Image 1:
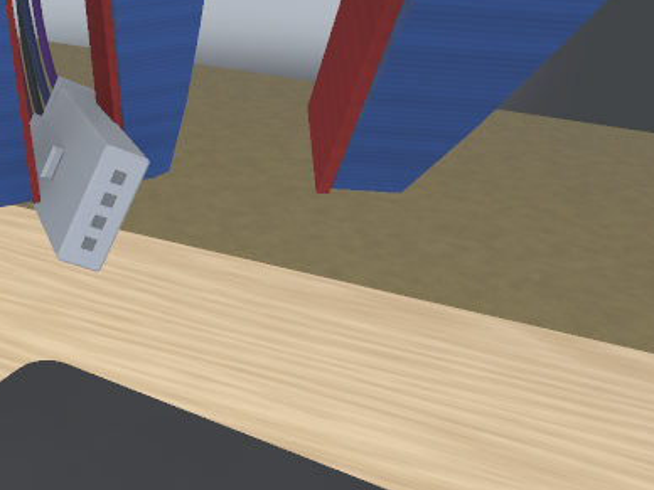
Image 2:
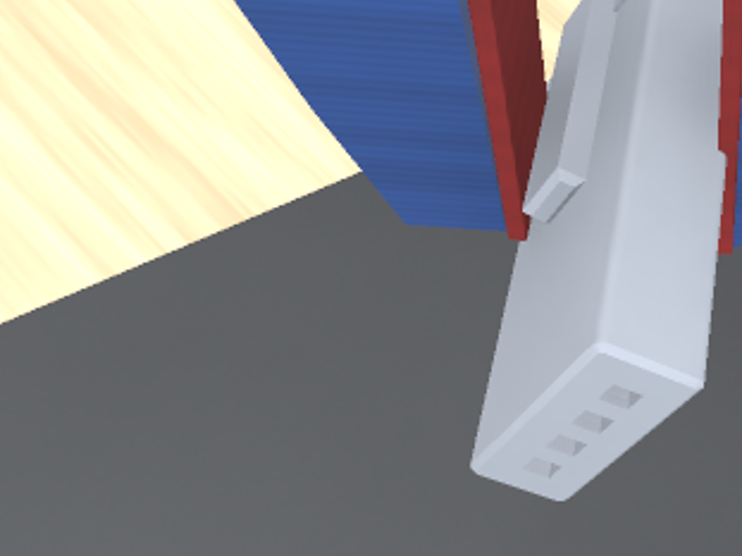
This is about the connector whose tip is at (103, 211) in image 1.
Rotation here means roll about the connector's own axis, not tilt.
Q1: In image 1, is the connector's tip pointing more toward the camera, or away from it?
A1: Toward
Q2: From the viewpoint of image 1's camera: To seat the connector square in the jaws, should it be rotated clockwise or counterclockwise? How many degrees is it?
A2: Counterclockwise, 30 degrees
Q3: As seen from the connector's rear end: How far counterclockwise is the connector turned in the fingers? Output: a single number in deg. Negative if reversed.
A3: 30
